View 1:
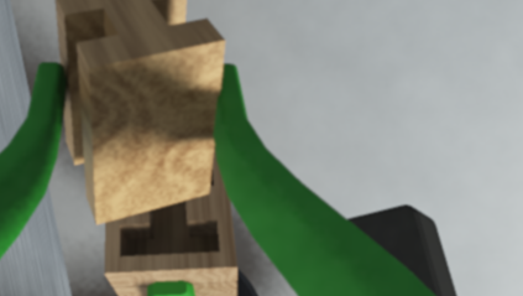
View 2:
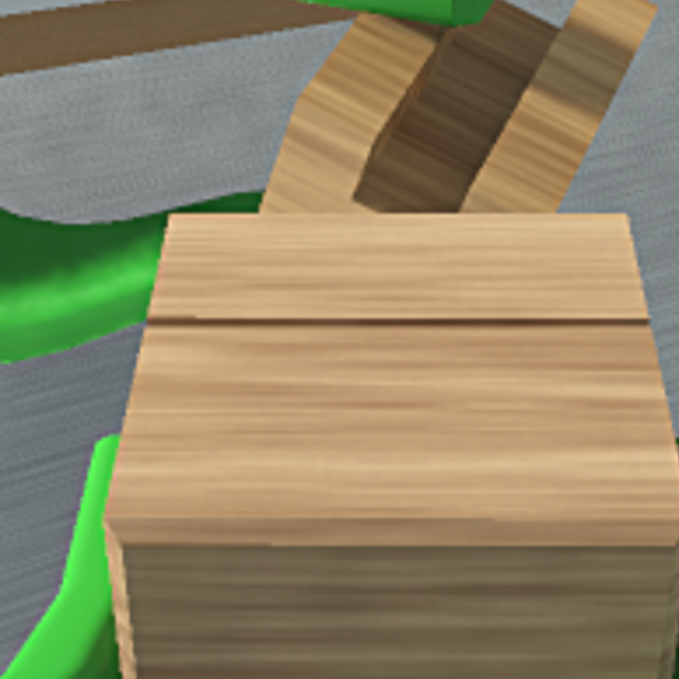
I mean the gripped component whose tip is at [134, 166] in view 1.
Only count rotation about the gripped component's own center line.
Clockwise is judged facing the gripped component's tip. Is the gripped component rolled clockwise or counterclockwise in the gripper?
clockwise

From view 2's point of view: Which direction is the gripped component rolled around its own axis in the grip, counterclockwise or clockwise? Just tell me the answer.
clockwise
